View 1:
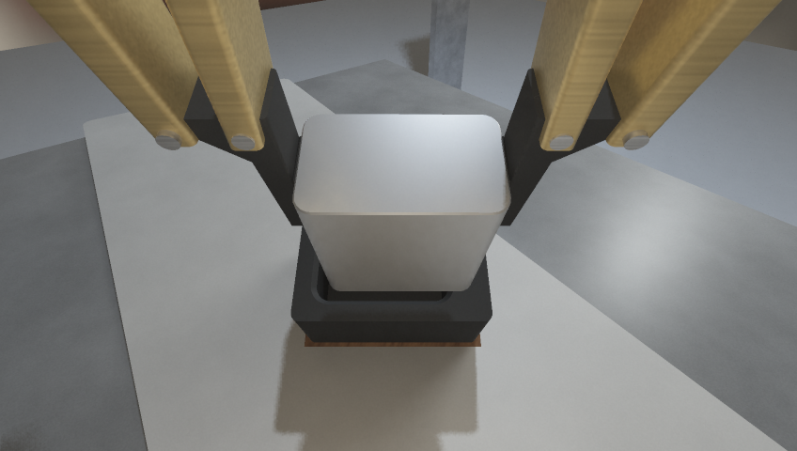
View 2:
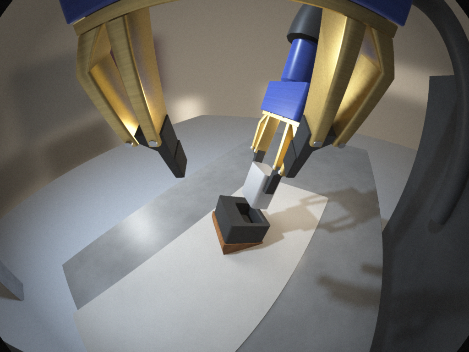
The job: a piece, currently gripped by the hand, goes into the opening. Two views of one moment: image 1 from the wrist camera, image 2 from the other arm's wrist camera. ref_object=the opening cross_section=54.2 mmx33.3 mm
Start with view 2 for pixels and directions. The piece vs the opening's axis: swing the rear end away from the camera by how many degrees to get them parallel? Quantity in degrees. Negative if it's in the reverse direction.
-0.7

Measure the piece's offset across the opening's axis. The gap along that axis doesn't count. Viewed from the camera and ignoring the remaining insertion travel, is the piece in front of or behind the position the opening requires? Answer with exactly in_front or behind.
behind

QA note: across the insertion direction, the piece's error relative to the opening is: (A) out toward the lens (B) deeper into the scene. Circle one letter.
B

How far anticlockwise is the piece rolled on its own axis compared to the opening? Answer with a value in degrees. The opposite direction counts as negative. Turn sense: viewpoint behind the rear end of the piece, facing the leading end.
0.0

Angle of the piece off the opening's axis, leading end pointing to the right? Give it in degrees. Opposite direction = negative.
-0.8
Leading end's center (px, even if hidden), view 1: [400, 252]
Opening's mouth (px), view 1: [382, 261]
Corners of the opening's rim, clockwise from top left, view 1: [322, 226], [445, 226], [449, 299], [314, 299]
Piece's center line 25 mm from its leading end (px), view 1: [400, 220]
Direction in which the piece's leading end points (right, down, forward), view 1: [0.00, 0.46, 0.89]
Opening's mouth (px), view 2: [249, 211]
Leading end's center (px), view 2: [253, 199]
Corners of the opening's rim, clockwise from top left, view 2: [235, 201], [251, 202], [264, 222], [245, 222]
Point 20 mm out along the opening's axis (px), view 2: [253, 201]
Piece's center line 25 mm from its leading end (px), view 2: [259, 186]
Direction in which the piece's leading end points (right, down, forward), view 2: [-0.30, 0.87, 0.38]
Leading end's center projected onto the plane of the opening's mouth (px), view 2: [249, 209]
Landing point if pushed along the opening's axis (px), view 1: [400, 271]
